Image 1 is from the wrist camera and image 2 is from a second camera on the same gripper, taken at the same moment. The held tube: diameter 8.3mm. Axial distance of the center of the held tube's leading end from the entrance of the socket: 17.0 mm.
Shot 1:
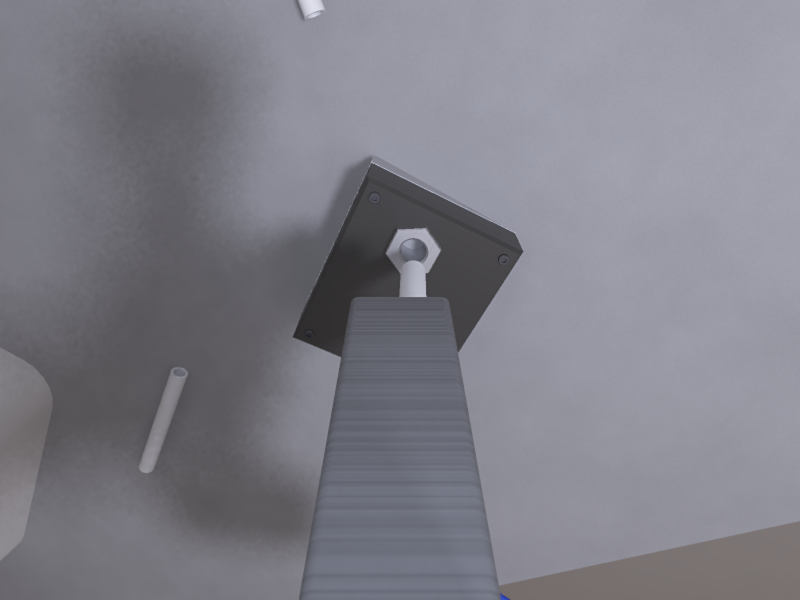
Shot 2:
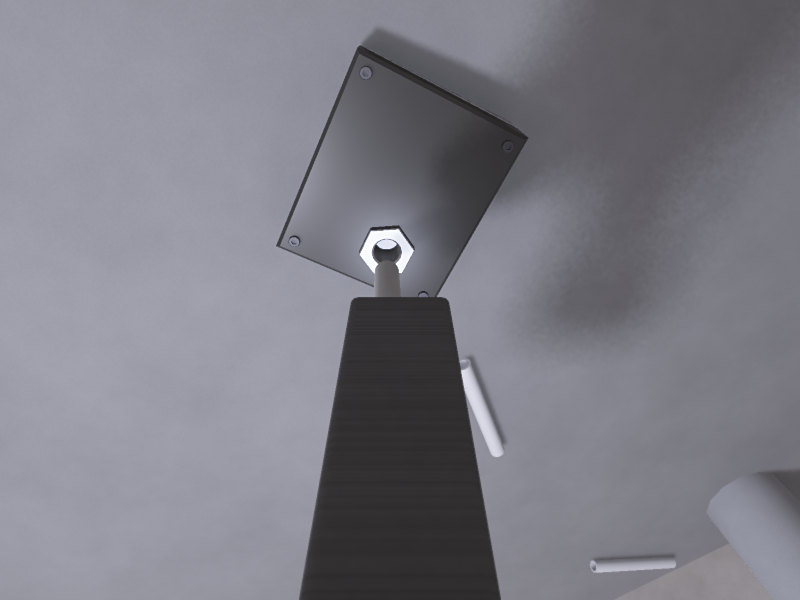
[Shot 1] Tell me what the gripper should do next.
It's lined up and straight, so slide it straight in.
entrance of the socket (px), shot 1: (413, 252)
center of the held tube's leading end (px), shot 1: (413, 271)
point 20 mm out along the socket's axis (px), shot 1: (412, 275)
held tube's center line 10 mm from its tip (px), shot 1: (412, 284)
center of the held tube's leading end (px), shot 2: (386, 271)
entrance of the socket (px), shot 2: (386, 252)
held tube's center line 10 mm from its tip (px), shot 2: (387, 284)
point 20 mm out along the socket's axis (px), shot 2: (387, 275)
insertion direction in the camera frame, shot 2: [-0.03, -0.46, 0.89]
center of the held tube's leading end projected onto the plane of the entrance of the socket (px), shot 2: (386, 252)
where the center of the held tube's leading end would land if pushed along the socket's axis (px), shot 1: (413, 252)
